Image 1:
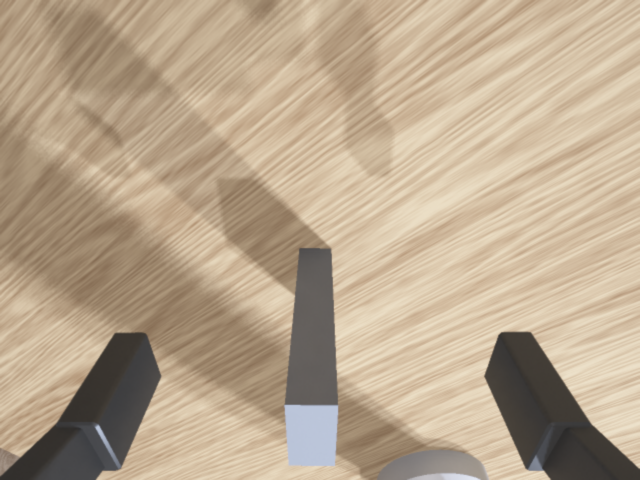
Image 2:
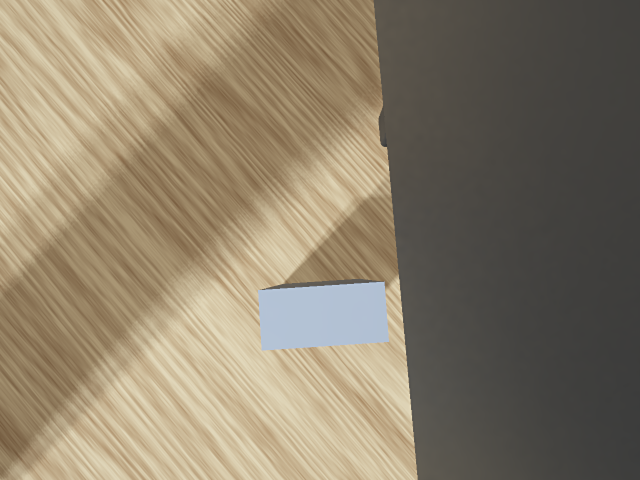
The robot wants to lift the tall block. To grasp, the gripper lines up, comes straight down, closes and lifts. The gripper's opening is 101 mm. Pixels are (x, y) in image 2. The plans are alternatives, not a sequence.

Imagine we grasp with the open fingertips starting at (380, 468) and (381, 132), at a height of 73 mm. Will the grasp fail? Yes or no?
No

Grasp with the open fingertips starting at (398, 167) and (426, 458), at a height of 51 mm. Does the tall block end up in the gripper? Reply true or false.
false

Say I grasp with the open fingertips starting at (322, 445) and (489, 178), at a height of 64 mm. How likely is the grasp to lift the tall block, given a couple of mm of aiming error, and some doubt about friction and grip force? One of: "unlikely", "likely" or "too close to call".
unlikely

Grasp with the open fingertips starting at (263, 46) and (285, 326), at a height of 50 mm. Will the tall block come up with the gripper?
No

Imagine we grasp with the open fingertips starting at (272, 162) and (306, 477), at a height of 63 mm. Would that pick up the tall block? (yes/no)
yes

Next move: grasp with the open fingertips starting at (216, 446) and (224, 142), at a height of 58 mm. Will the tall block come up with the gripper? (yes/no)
no

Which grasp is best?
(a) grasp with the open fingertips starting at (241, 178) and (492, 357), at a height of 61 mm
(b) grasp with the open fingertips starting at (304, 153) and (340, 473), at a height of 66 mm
(b)

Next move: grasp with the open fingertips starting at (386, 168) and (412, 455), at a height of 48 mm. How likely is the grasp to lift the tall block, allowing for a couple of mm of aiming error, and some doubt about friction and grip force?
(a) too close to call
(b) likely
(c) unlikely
a
